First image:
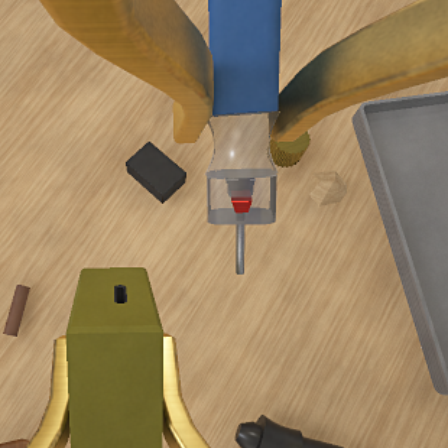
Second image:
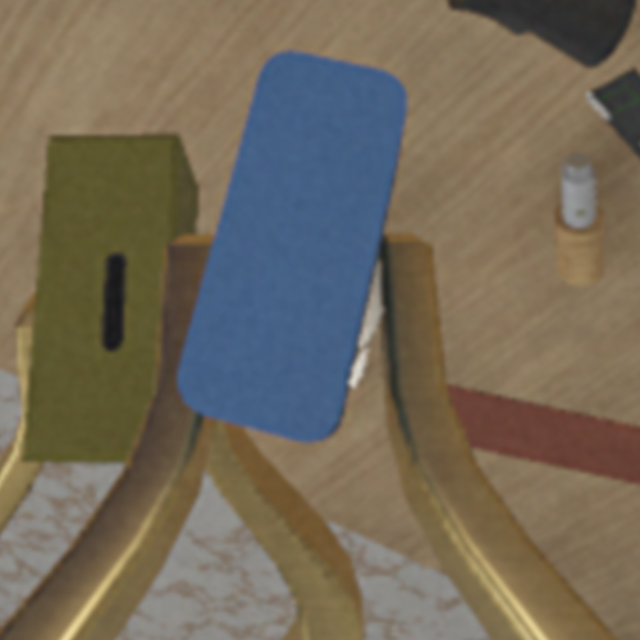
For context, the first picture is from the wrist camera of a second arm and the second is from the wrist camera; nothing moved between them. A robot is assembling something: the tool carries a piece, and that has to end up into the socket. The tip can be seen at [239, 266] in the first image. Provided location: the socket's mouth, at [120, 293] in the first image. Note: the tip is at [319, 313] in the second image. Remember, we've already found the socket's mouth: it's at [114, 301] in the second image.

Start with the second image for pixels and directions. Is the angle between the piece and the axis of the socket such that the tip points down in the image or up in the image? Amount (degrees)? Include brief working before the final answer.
Tip at [319, 313]
50 mm back along its center line: [304, 260]
If it were straight, that would be at [326, 246]
The difference has a component of 13.4 px down in the image
At about 10.11 px/mm, that's 13.4 / 10.11 = 1.3 mm
Its back end leans asin(1.3 / 50) = 1° that way, so its tip points up in the image
Answer: Up, 1°
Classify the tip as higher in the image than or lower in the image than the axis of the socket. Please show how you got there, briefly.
Tip at [319, 313], socket at [114, 301]
Gap along the axis ≈ 7.7 mm
Pushed straight in, it lands at [318, 320]
Its miss has a component of 20.6 px down in the image
Scale that way ≈ 6.87 px/mm
Offset = 20.6 / 6.87 = 3.0 mm
Answer: Lower
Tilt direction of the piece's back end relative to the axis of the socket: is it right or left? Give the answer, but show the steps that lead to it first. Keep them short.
Tip at [319, 313]
50 mm back along its center line: [304, 260]
If it were straight, that would be at [326, 246]
The difference has a component of 22.5 px left
At about 10.01 px/mm, that's 22.5 / 10.01 = 2.2 mm
Its back end leans asin(2.2 / 50) = 3° that way, so its tip points right
Answer: Left
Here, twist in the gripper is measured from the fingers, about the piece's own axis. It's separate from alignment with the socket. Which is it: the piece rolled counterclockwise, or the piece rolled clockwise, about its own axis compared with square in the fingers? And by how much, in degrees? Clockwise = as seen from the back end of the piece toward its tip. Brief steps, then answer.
Across its tip, its midline runs from [312, 311] to [325, 315]
Square in the fingers, that would run from [312, 313] to [325, 313]
So it's rolled about 15° clockwise
Answer: Clockwise, 15°
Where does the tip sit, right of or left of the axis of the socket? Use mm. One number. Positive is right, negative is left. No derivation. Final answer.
30.8
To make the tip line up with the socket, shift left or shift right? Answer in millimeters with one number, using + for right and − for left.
-30.8
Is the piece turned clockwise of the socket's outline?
Yes.
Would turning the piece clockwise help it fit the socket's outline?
No.
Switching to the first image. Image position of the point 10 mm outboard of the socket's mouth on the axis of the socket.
[119, 257]
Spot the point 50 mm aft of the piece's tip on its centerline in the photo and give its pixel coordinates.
[242, 58]
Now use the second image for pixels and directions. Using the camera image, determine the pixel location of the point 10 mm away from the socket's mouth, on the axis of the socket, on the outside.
[103, 290]
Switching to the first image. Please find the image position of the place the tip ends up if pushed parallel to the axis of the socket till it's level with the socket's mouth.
[238, 295]
